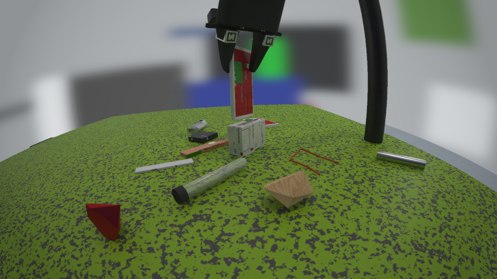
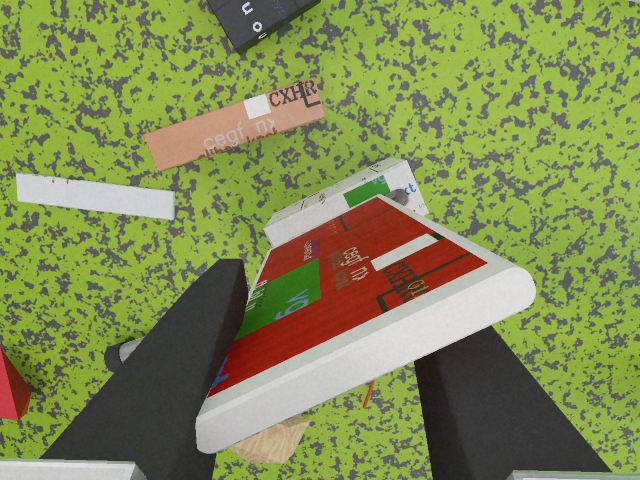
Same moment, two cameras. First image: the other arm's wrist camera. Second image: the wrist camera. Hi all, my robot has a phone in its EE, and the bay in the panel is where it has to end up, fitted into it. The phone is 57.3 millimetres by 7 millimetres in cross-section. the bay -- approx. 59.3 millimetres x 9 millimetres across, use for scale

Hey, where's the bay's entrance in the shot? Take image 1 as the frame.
x=248, y=121

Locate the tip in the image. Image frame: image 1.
x=243, y=118

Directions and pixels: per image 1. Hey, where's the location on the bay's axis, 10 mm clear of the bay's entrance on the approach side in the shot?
x=248, y=115

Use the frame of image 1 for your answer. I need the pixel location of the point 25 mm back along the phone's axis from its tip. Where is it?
x=242, y=102

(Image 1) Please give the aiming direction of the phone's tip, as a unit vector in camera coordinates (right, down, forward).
[0.03, 0.97, 0.25]

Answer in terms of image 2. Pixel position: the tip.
x=326, y=228

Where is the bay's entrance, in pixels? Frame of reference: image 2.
x=347, y=223

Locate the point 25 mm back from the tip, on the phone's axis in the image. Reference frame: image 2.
x=329, y=241

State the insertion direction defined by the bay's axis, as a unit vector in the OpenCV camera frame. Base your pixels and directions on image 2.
[0.00, -0.24, 0.97]

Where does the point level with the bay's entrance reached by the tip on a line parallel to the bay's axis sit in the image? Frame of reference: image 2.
x=326, y=225

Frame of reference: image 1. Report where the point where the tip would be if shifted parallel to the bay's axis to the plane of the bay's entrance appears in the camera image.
x=243, y=122

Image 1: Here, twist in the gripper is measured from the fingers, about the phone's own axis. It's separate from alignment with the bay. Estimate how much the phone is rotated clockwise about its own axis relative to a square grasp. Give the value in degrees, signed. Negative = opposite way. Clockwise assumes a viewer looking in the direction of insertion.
-28

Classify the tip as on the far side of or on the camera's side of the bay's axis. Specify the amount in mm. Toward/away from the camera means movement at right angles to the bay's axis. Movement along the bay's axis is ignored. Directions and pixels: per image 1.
5.9 mm to the camera's side

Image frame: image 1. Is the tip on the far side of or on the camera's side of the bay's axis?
camera's side

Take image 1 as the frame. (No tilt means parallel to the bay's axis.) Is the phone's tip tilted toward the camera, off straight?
Yes.

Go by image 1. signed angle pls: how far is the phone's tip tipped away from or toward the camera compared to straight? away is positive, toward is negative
-2°

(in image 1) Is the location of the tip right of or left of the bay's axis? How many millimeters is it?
8.0 mm left

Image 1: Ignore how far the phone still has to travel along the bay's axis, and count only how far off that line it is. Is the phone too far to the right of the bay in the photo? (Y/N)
N

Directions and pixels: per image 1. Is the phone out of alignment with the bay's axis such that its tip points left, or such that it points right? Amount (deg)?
1° left

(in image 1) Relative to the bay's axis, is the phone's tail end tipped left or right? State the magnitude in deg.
1° right
